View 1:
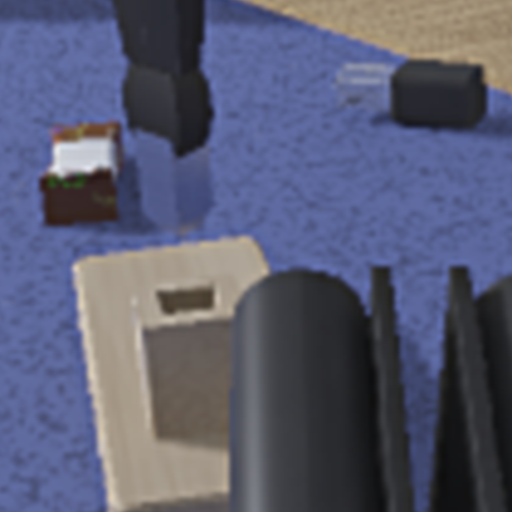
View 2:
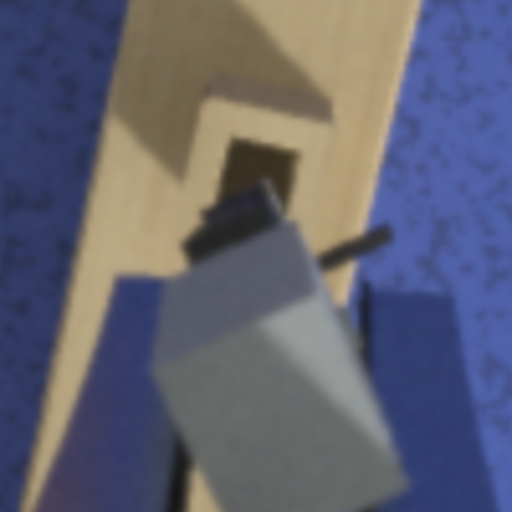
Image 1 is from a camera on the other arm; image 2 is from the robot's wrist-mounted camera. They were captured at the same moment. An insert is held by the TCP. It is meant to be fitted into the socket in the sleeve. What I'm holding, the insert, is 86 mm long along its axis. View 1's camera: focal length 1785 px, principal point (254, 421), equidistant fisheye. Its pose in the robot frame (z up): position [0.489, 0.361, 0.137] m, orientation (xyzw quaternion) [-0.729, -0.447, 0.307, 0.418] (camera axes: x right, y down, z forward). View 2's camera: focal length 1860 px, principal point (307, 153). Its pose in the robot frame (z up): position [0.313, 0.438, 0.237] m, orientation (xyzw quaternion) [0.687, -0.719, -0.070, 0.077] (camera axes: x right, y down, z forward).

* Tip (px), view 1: (180, 226)
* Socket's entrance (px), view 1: (188, 299)
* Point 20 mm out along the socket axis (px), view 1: (175, 168)
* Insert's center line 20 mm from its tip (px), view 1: (166, 97)
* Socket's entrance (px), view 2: (256, 178)
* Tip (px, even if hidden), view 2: (250, 219)
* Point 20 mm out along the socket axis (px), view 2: (254, 221)
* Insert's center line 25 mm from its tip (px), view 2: (256, 259)
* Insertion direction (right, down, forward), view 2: [-0.01, -0.21, 0.98]
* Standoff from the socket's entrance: 10.4 mm
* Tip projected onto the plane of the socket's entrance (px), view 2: (252, 197)
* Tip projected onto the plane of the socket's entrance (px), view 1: (186, 293)
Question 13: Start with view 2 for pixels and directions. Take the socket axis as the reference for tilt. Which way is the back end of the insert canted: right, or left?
It's canted right.
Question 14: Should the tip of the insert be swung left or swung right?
It should be swung right.
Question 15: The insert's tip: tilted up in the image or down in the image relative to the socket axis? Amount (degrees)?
5° down
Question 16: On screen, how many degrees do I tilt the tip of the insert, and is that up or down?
5°, up
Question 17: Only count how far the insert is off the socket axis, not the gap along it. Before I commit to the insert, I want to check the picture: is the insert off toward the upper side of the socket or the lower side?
It's off toward the lower side in the picture.
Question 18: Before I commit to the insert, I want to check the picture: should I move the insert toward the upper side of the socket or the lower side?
Move it toward the upper side in the picture.
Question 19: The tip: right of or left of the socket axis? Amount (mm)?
0.5 mm left
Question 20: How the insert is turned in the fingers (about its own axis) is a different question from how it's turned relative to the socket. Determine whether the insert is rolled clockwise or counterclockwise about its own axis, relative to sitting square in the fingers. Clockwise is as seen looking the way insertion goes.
Counterclockwise
